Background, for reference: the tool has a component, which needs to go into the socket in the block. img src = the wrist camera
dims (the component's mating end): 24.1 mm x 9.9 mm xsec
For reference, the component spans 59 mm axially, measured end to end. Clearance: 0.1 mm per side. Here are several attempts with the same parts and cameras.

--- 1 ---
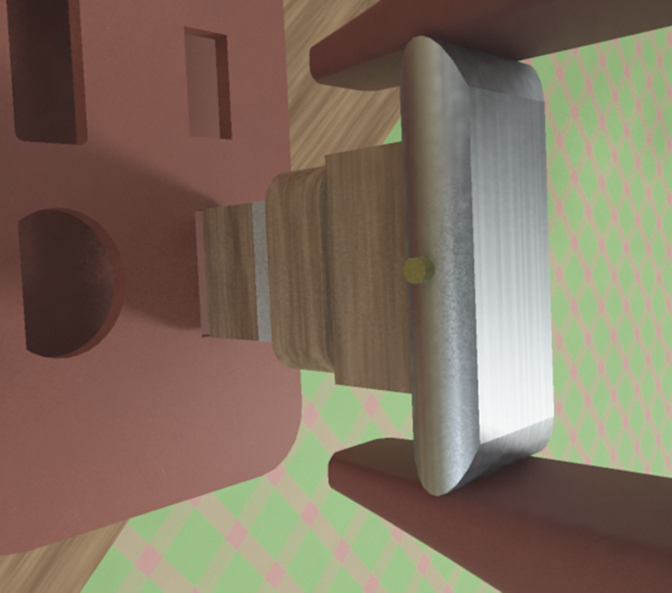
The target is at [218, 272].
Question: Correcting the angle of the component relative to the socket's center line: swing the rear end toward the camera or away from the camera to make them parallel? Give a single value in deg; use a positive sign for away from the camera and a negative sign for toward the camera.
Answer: 0

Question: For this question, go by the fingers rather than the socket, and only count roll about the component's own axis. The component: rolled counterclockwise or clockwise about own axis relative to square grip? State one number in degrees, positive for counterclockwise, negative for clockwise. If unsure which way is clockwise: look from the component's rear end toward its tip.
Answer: 0

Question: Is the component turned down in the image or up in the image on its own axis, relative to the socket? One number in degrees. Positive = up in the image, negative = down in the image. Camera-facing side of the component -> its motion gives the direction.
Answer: 0

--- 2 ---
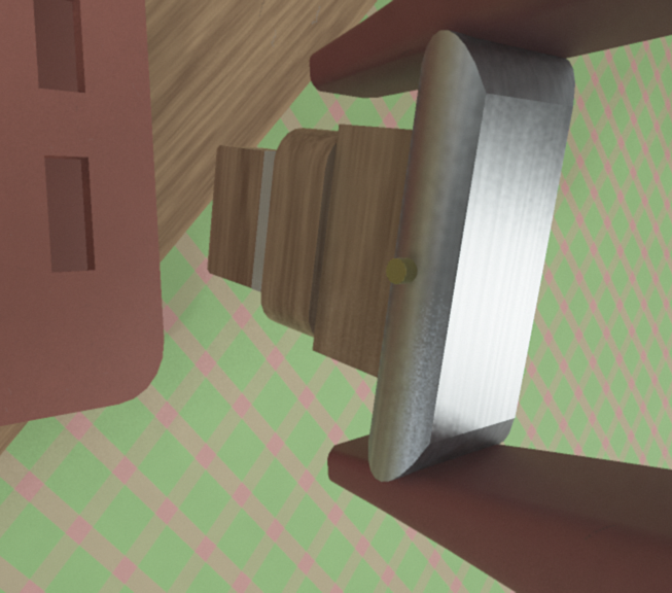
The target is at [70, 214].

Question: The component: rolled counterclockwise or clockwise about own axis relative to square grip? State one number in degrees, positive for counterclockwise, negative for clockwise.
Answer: 0

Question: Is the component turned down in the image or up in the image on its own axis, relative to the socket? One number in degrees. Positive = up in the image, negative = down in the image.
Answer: 0

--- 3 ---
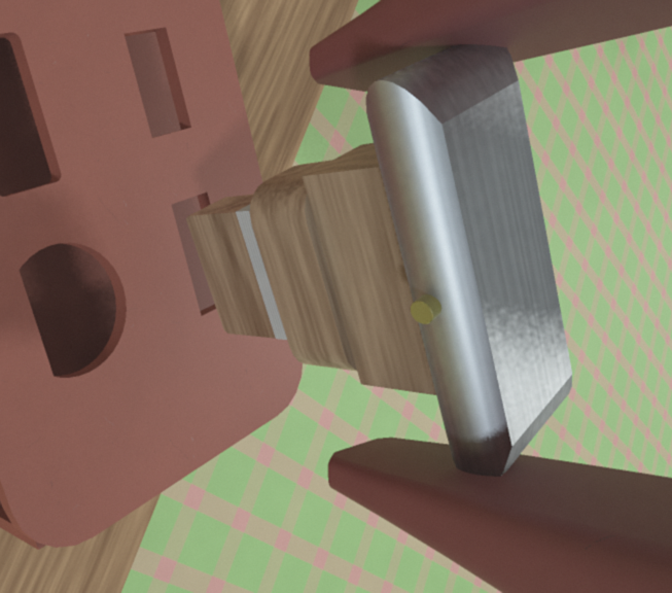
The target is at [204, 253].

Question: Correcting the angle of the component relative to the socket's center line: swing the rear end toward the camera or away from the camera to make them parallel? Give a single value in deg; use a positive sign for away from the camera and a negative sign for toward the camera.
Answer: 0

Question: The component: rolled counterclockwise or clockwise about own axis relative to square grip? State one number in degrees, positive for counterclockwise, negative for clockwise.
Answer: 21

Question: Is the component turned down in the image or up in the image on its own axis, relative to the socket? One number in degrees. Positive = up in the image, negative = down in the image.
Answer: -5

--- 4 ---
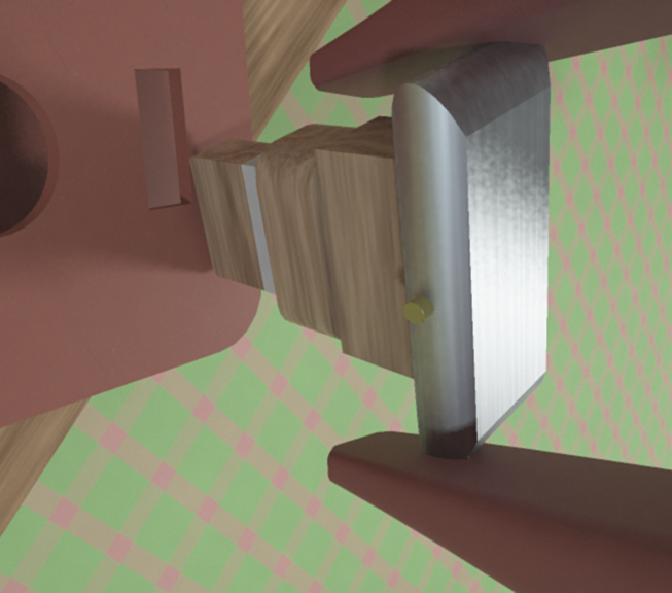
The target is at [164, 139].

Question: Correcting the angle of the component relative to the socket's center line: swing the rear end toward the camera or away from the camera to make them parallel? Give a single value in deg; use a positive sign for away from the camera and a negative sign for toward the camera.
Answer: -1

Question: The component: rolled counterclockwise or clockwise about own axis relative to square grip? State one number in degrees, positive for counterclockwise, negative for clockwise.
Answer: 23

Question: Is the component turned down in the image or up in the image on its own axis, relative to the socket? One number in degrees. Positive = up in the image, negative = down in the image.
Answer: -15

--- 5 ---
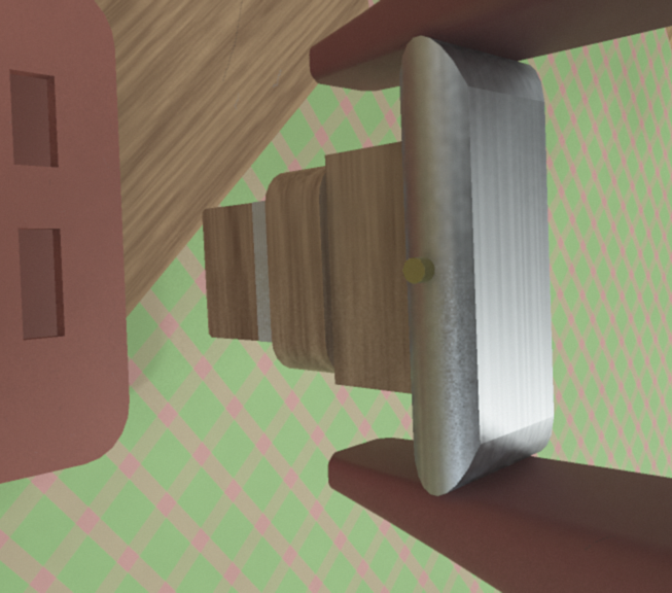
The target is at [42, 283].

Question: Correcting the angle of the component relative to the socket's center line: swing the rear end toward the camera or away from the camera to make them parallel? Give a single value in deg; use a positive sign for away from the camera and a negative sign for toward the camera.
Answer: 0

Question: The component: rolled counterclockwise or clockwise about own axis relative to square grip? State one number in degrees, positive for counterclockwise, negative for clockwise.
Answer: 0

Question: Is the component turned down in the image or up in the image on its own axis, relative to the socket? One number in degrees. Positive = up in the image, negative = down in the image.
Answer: -1

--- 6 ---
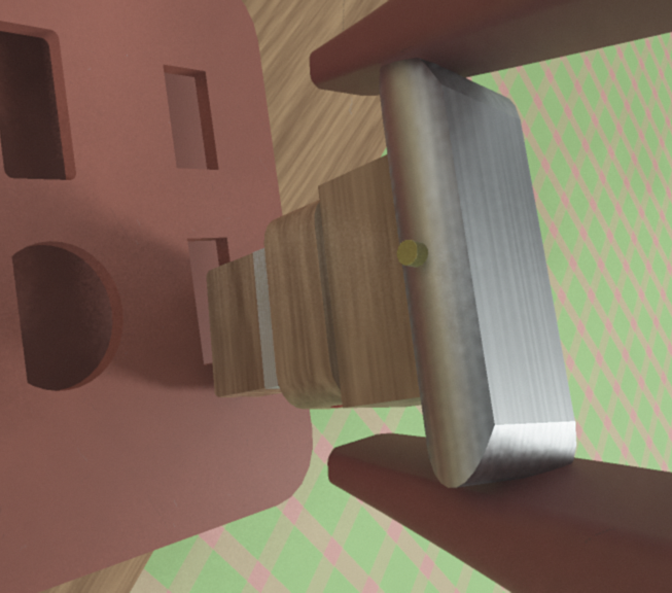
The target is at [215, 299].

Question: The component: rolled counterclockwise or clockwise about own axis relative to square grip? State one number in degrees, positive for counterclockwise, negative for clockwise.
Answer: -9

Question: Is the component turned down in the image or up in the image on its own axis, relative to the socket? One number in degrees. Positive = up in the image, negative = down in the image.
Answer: 9

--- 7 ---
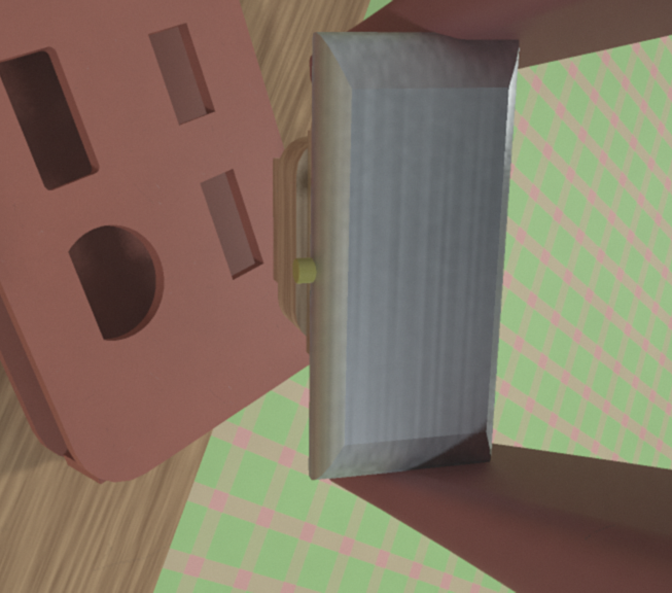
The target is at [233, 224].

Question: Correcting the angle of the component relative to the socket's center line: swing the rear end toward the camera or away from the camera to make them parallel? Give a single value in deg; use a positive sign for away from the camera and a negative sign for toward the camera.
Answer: 25

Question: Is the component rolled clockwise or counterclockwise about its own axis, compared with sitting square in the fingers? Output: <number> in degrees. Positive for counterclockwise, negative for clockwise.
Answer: 0

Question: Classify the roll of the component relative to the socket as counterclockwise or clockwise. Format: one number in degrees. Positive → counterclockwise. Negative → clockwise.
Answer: -18
